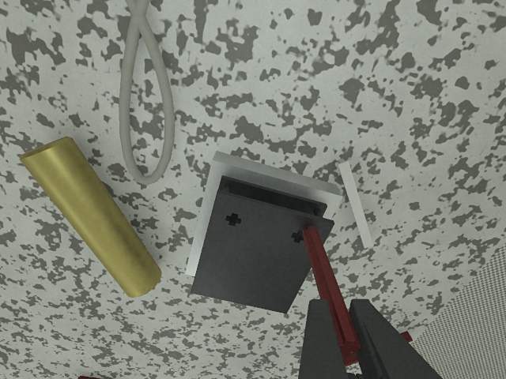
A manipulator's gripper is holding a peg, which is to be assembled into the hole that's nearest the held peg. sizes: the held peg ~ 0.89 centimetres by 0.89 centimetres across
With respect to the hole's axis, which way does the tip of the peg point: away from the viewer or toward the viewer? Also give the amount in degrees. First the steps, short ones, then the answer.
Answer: If it were straight, the peg would be seen about 38° from end-on
It's seen about 35° from end-on
Its tail end leans 38 - 35 = 3° toward the viewer, so its tip points away from the viewer
So: 3° away
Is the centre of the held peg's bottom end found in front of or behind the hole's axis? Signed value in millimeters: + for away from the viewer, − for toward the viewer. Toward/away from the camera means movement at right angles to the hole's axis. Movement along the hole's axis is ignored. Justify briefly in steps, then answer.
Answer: Tip at x=309, y=231, hole at x=299, y=236
Gap along the axis ≈ 1.0 mm
Pushed straight in, it lands at x=309, y=230
Its miss has a component of 3.9 px toward the viewer
Scale that way ≈ 1.28 px/mm
Offset = 3.9 / 1.28 = 3.0 mm
So: -3.0
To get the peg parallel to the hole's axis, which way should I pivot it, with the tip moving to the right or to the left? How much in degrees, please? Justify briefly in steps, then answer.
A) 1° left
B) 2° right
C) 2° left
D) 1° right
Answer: Tip at x=309, y=231
50 mm back along its center line: x=330, y=294
If it were straight, that would be at x=327, y=298
The difference has a component of 3.1 px to the right
At about 2.26 px/mm, that's 3.1 / 2.26 = 1.4 mm
Its tail end leans asin(1.4 / 50) = 2° that way, so its tip points to the left
So: B
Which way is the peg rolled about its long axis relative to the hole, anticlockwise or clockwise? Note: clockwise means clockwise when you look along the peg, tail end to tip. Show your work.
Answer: Across its tip, its midline runs from x=302, y=231 to x=316, y=232
Matched to the hole, that would run from x=303, y=229 to x=316, y=233
So it's rolled about 11° anticlockwise
So: Anticlockwise
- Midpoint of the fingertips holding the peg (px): x=337, y=312
